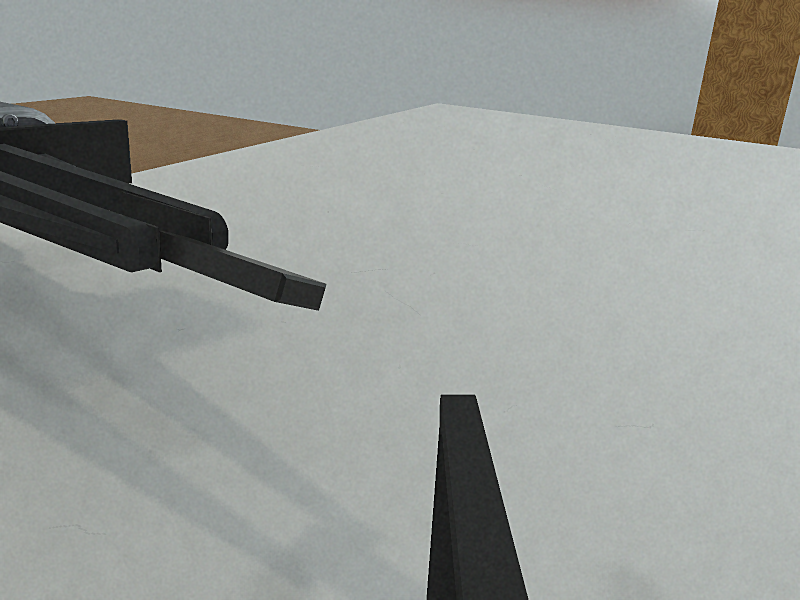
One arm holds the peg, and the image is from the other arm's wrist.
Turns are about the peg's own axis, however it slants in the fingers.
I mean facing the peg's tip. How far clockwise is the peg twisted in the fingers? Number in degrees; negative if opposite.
22
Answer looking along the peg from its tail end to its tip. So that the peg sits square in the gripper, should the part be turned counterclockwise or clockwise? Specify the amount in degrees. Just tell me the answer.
clockwise, 22°
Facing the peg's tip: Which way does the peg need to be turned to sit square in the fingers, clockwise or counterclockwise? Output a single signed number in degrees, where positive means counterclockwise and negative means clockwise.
22
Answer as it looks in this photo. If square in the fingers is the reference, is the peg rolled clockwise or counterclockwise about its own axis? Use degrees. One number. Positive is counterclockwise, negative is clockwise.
-22
